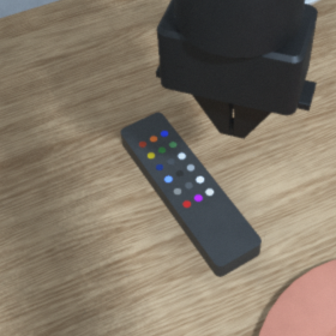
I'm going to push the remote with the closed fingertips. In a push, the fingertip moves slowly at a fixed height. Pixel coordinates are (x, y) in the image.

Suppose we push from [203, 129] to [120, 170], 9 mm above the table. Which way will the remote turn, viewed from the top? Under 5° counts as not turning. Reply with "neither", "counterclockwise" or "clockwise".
counterclockwise
